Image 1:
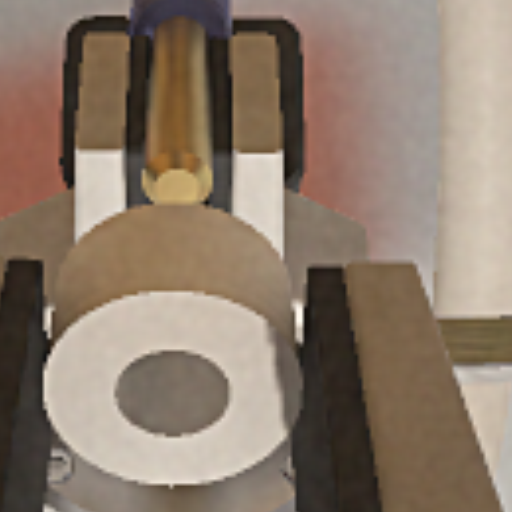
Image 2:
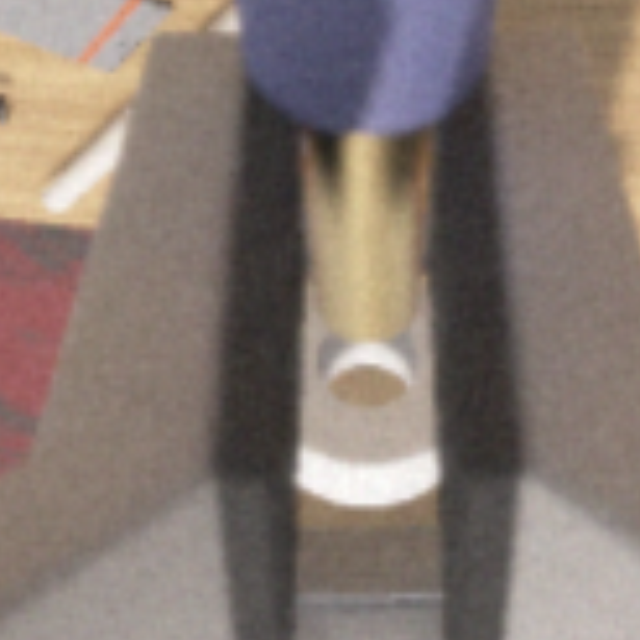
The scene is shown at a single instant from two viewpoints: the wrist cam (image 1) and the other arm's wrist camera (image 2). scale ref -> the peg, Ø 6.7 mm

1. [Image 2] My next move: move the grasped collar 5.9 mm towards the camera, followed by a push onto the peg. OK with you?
Yes. It's already straight, so go ahead.
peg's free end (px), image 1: [177, 188]
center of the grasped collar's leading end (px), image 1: [173, 299]
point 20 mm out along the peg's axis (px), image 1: [174, 322]
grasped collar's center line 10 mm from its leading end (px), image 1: [172, 385]
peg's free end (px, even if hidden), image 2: [367, 303]
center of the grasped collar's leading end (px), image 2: [367, 361]
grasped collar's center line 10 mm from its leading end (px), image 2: [367, 402]
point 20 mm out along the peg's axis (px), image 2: [367, 411]
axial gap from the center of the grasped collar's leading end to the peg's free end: 24.3 mm
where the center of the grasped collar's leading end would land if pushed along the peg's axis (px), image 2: [367, 224]
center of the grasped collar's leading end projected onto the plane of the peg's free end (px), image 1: [177, 134]
